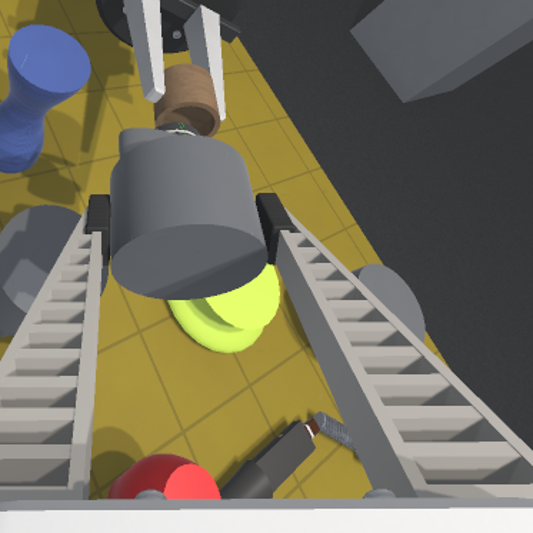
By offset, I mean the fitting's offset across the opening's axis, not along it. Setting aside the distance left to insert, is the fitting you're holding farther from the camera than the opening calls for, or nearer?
Nearer
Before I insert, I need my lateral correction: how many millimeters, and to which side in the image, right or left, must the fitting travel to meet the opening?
6.8 mm, right
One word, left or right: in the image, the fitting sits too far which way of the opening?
left
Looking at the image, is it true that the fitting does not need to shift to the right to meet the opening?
No
